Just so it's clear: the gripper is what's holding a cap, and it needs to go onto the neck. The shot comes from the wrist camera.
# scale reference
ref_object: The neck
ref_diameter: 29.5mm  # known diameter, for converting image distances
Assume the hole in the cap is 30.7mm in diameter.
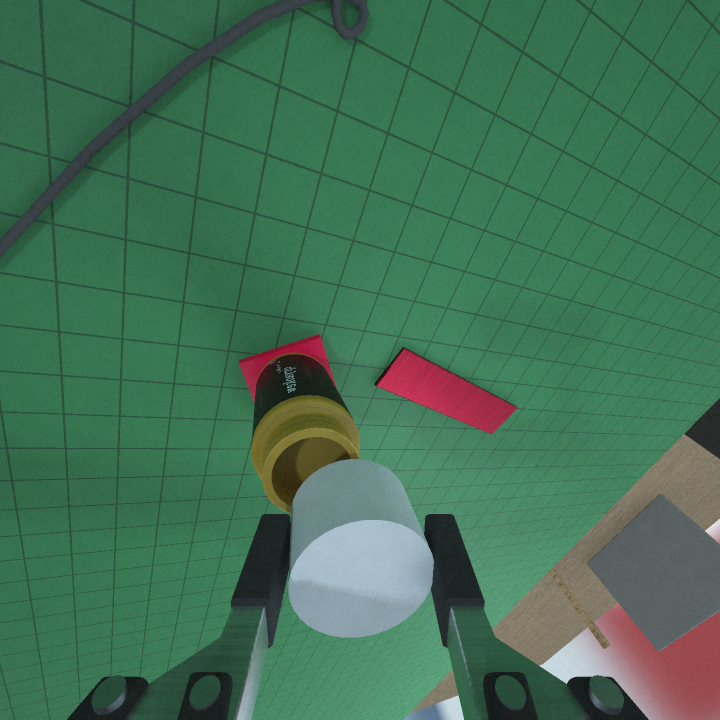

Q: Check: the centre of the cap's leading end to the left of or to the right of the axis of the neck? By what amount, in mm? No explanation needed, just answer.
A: right, 7.5 mm
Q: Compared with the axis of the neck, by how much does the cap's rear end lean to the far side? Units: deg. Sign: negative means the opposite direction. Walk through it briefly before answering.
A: If it were straight, the cap would be seen about 39° from end-on
It's seen about 39° from end-on
Its rear end leans 39 - 39 = 0°
So: 0
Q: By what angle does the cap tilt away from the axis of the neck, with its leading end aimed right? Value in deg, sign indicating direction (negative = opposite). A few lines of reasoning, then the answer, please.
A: Leading end at x=349, y=509
20 mm back along its center line: x=360, y=564
If it were straight, that would be at x=367, y=561
The difference has a component of 7.7 px left
At about 4.1 px/mm, that's 7.7 / 4.1 = 1.9 mm
Its rear end leans asin(1.9 / 20) = 5° that way, so its leading end points right
So: +5
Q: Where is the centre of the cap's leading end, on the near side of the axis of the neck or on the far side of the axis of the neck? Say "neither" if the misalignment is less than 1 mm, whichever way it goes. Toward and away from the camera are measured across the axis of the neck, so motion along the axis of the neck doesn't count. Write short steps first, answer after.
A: Leading end at x=349, y=509, neck at x=313, y=474
Gap along the axis ≈ 4.9 mm
Pushed straight on, it lands at x=346, y=499
Its miss has a component of 34.9 px to the far side
Scale that way ≈ 2.81 px/mm
Offset = 34.9 / 2.81 = 12.4 mm
So: far side
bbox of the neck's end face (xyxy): [264, 430, 358, 515]
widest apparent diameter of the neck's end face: 97 px
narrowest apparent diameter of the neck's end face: 82 px
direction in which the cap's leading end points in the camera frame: [-0.15, -0.28, 0.95]
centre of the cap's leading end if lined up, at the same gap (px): x=315, y=483
